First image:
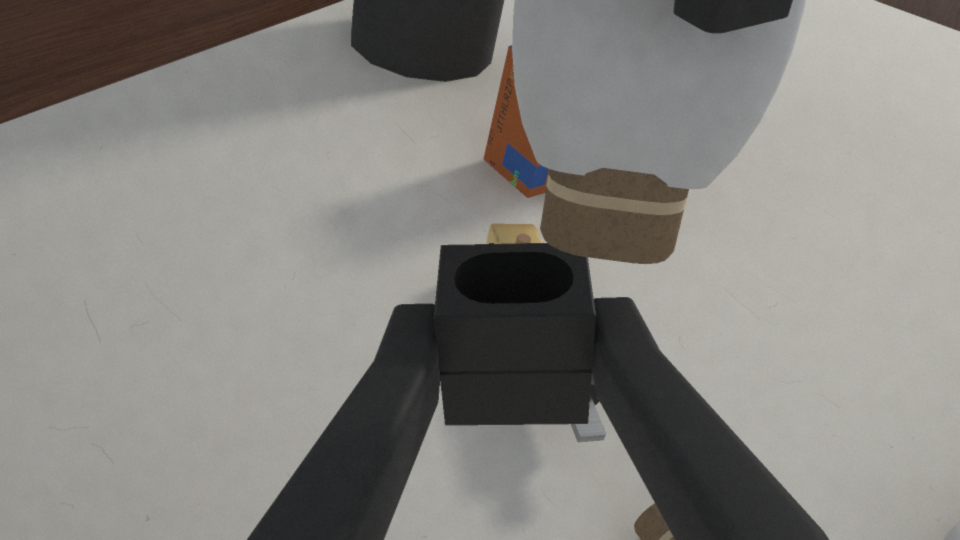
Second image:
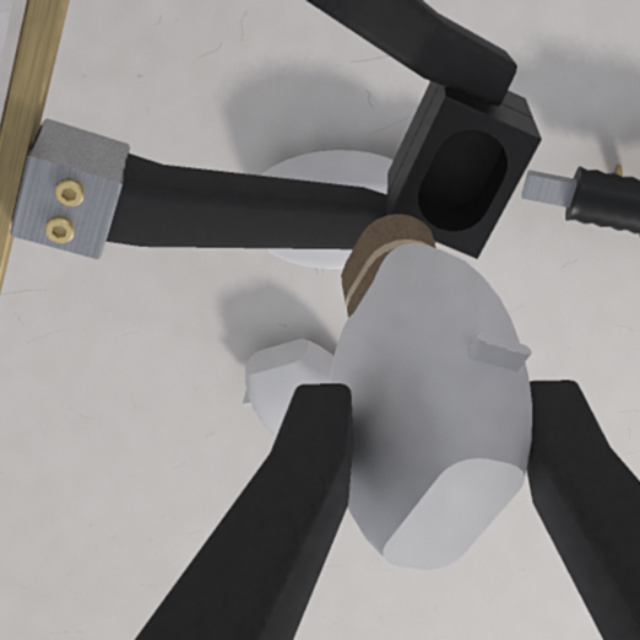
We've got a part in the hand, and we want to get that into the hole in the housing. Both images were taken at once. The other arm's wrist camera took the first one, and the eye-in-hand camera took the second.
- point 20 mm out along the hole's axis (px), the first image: [512, 181]
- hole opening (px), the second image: [462, 182]
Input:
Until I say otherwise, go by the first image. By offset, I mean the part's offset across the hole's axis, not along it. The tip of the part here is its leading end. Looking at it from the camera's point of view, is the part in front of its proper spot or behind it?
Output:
front
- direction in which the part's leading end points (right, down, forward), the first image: [-0.12, 0.90, 0.41]
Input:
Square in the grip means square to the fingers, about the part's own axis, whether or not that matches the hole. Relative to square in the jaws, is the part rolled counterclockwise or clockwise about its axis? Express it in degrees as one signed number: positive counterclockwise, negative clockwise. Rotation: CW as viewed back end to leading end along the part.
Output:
-29
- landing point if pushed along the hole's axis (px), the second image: [387, 226]
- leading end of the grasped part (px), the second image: [385, 257]
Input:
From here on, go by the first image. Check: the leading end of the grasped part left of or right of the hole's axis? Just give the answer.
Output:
right
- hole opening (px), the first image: [513, 276]
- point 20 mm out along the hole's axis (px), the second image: [468, 222]
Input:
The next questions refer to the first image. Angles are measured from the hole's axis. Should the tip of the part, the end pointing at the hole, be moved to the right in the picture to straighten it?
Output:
Yes
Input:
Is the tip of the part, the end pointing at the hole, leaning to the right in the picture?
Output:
No
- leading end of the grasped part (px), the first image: [605, 243]
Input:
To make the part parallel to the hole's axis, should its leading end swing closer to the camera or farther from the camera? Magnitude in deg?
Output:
farther, 16 deg
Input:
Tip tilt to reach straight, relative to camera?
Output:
16° away from the camera.
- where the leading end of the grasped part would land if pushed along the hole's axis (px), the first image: [600, 311]
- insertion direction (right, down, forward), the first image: [0.04, 0.77, 0.64]
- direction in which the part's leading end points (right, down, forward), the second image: [-0.17, -0.68, 0.71]
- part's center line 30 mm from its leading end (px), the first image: [645, 46]
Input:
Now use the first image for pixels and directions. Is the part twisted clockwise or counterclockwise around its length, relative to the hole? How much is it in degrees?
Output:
clockwise, 2 deg
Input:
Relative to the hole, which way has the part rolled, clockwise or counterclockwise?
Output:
clockwise
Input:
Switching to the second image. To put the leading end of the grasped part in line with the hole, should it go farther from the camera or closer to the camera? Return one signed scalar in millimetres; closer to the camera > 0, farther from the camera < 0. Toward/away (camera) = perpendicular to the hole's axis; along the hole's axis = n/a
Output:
8
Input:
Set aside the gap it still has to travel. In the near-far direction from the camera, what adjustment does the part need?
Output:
Move it nearer the camera.
